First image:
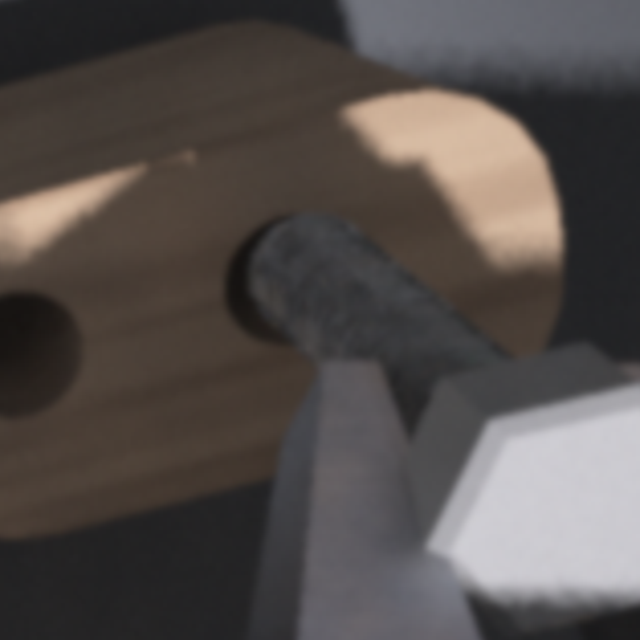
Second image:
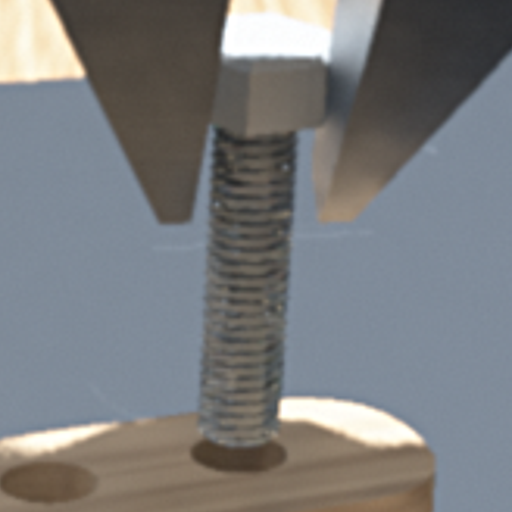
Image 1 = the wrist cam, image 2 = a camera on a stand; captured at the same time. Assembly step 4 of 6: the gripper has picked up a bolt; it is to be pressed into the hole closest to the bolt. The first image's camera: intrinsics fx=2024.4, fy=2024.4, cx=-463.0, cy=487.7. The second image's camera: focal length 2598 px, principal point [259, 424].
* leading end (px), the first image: [305, 267]
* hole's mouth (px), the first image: [291, 280]
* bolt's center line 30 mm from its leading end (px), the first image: [503, 450]
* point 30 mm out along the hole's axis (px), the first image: [484, 420]
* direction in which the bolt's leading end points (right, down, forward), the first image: [-0.01, -0.42, 0.91]
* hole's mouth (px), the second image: [238, 453]
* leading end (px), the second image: [238, 428]
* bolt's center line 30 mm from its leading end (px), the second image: [255, 129]
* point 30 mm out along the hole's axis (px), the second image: [249, 146]
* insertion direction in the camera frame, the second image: [-0.03, 0.92, 0.39]
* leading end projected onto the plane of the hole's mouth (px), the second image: [237, 447]
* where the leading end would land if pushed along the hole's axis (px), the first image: [295, 260]
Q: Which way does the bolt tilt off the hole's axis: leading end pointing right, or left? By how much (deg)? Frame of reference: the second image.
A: left, 1 degree
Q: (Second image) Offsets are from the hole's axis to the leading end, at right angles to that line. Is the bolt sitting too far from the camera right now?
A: Yes
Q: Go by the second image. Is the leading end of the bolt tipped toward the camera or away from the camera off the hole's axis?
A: away
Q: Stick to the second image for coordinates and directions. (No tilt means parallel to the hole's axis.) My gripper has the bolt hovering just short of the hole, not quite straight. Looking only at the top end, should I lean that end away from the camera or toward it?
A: Away from the camera.
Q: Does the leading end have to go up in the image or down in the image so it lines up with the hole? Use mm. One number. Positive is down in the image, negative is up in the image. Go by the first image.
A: 1
